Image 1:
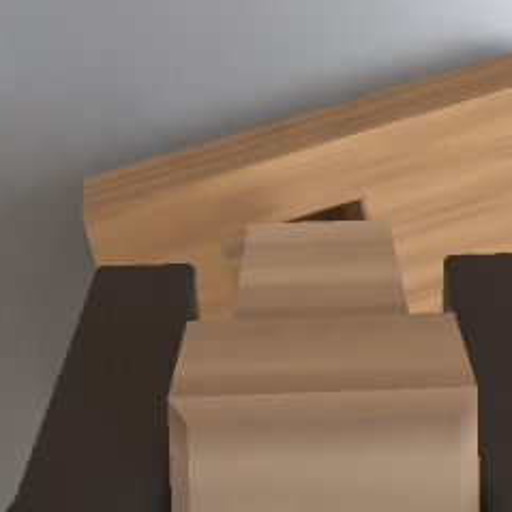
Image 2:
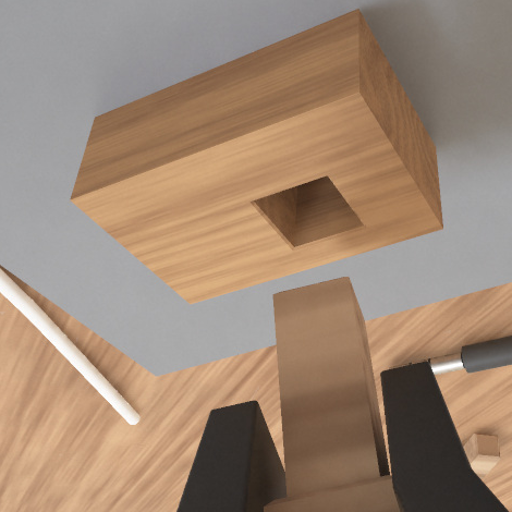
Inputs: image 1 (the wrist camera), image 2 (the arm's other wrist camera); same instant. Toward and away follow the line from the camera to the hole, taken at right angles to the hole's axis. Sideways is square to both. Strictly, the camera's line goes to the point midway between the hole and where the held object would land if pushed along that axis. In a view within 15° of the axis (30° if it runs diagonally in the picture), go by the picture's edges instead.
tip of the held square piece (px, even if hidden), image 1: (320, 287)
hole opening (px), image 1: (311, 287)
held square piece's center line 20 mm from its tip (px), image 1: (322, 373)
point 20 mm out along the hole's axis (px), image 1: (346, 352)
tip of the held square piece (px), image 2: (319, 303)
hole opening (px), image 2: (309, 215)
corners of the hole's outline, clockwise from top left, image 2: (253, 202), (327, 177), (364, 227), (294, 249)
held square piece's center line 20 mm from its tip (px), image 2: (334, 426)
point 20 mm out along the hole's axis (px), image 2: (304, 325)
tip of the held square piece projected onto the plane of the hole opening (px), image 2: (322, 229)
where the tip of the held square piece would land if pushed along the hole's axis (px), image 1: (298, 247)
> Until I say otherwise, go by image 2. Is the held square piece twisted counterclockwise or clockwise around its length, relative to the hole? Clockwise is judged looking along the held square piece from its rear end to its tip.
clockwise
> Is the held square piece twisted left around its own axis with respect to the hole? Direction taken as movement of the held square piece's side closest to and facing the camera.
no
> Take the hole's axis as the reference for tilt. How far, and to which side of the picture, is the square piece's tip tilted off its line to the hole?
7° to the left
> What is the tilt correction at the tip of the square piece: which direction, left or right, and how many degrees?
Right, 7°
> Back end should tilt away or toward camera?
away
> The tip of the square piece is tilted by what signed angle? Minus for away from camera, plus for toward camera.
-4°
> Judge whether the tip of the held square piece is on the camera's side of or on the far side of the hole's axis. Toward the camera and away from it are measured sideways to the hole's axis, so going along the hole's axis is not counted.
far side
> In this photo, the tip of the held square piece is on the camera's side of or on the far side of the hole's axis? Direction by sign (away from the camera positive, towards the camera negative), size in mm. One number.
3
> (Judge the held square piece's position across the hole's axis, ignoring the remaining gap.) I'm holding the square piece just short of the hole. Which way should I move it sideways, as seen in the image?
Left.
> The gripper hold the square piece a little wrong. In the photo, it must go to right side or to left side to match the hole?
Left side
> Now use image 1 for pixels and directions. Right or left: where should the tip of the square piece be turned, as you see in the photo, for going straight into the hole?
left
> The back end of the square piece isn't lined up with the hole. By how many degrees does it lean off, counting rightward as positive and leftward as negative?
-8°
